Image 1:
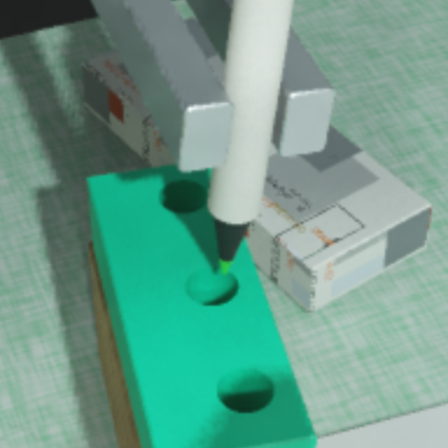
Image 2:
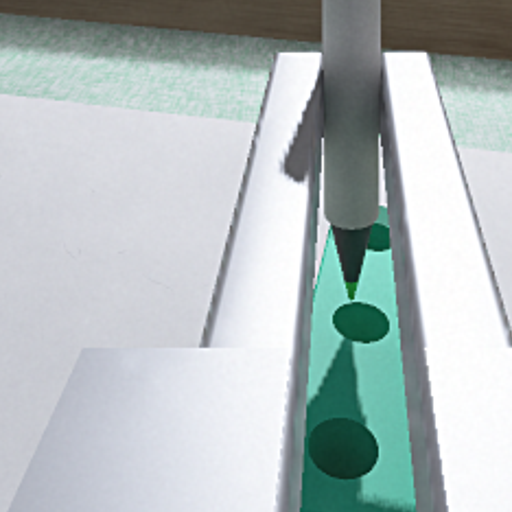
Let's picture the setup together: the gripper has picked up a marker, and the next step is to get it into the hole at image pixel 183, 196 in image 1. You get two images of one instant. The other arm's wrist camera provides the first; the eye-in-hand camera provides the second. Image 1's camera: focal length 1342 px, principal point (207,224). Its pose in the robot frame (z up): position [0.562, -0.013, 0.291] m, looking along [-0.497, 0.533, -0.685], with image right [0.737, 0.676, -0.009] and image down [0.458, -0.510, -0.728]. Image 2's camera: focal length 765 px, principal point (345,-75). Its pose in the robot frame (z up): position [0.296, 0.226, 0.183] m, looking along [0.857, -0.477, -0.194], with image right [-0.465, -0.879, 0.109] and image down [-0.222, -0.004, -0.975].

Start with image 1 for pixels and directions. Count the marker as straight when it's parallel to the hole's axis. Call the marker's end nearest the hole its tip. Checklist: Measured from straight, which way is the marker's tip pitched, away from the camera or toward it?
The tip is pitched 1.8° toward the camera.
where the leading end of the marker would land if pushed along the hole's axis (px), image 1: (224,286)
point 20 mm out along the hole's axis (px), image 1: (181,133)
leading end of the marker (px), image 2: (351,298)
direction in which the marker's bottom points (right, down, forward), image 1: [-0.10, 0.75, 0.66]
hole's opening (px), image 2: (343,447)
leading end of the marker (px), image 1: (224,272)
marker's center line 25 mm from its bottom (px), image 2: (351,191)
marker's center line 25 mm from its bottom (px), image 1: (236,188)

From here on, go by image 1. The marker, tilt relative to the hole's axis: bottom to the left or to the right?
left

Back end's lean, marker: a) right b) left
a

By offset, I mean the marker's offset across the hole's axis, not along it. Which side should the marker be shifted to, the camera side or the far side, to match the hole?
The far side, 31 mm.

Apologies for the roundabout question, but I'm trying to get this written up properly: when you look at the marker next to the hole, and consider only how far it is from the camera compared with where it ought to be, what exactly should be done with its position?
Move it farther from the camera
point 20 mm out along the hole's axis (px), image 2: (356,347)

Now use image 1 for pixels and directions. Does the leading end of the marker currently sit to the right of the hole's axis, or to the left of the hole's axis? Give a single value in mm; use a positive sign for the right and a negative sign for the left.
9

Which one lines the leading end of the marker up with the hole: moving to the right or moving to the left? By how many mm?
9 mm left
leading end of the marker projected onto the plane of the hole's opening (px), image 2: (349,317)
